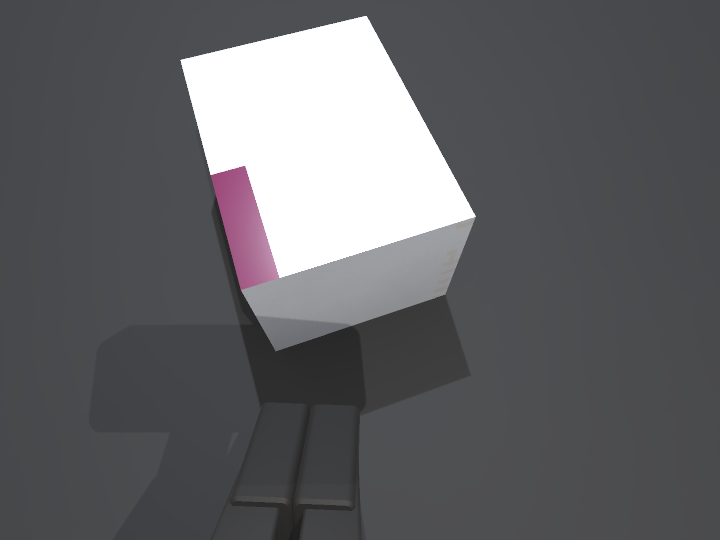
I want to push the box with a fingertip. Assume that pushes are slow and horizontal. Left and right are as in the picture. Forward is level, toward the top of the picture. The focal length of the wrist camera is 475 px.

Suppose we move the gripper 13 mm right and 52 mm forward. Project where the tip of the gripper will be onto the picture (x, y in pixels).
(376, 223)

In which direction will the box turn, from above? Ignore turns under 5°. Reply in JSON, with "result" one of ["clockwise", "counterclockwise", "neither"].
{"result": "counterclockwise"}
